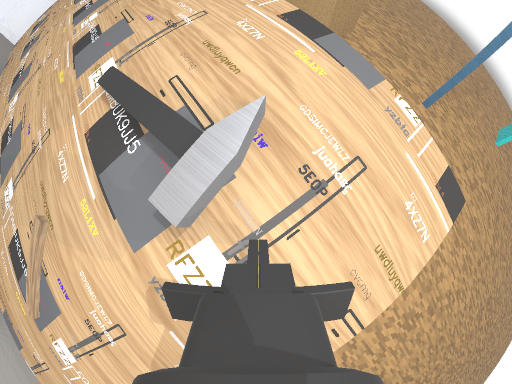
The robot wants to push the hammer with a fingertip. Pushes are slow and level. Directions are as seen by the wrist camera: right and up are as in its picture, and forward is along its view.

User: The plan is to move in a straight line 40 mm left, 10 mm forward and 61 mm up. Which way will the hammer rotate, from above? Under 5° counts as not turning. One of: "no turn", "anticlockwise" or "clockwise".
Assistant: no turn
